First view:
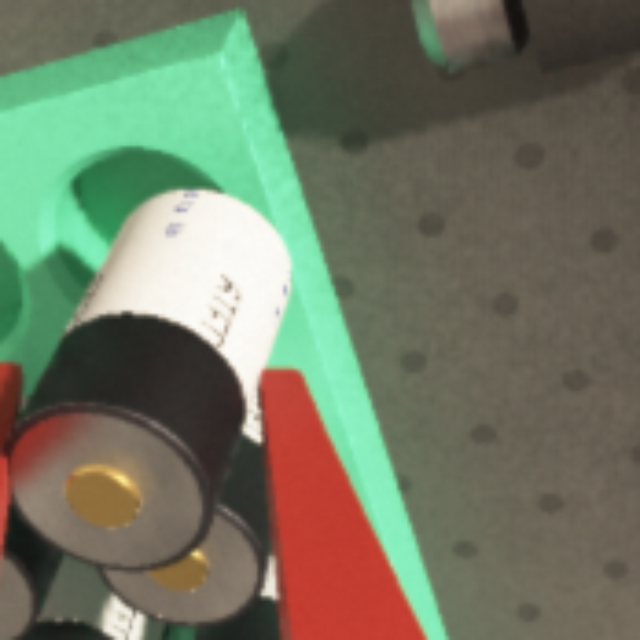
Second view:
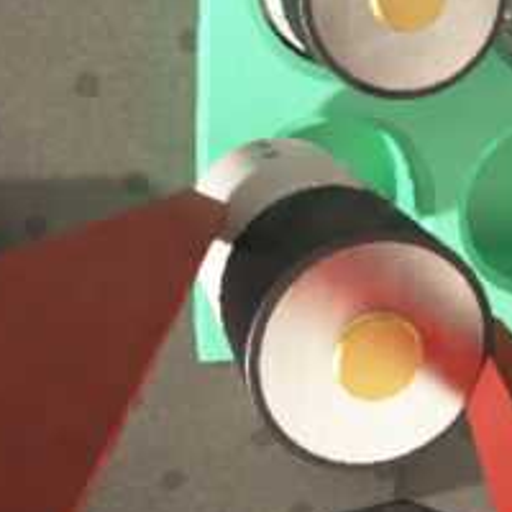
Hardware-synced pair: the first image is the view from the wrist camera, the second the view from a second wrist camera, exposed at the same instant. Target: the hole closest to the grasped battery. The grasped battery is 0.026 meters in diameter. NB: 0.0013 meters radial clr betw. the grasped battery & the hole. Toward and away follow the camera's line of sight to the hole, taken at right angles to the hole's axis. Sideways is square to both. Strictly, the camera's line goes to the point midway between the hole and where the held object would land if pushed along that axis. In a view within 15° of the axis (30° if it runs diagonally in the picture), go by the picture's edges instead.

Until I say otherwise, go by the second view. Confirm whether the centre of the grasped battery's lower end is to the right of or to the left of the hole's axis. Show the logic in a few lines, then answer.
Tip at (274, 222), hole at (337, 209)
Gap along the axis ≈ 10.3 mm
Pushed straight in, it lands at (266, 203)
Its miss has a component of 59.2 px to the left
Scale that way ≈ 6.27 px/mm
Offset = 59.2 / 6.27 = 9.4 mm
=> Left
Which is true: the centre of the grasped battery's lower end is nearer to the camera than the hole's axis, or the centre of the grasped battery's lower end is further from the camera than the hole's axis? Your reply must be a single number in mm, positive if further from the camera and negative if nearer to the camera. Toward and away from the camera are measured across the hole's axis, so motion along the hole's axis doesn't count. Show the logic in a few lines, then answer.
The second view: tip at (274, 222), hole at (337, 209)
The first view: tip at (202, 267), hole at (140, 244)
Let g be the gap along the axis, d the offset away from the second view's camera, and s the offset to the right in the second view
s ≈ -9.4 mm
In the second view it looks -3.7 mm out along the axis: 0.35 g + 0.93 d + 0.08 s = -3.7
In the first view it looks -0.6 mm out along the axis: 0.51 g - 0.26 d + 0.82 s = -0.6
Solving: g = 10.3 mm, d = -7.1 mm
=> -7.1
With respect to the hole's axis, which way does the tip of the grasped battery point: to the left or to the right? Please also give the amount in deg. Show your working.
Tip at (274, 222)
50 mm back along its center line: (375, 354)
If it were straight, that would be at (342, 373)
The difference has a component of 38.2 px to the right
At about 10.1 px/mm, that's 38.2 / 10.1 = 3.8 mm
Its back end leans asin(3.8 / 50) = 4° that way, so its tip points to the left
=> Left, 4°
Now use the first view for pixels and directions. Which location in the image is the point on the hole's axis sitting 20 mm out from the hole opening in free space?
(110, 310)
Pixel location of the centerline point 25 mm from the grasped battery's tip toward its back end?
(158, 368)
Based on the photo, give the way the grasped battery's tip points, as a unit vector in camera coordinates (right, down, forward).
[0.28, -0.58, 0.76]
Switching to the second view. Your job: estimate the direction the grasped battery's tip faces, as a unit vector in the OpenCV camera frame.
[-0.26, -0.22, 0.94]
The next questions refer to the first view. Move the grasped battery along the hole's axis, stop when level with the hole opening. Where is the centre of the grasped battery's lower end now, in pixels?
(214, 234)
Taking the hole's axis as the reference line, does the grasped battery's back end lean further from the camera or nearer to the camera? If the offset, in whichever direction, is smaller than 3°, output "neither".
Further
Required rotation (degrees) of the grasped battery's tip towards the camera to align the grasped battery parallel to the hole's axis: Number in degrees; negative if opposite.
-4
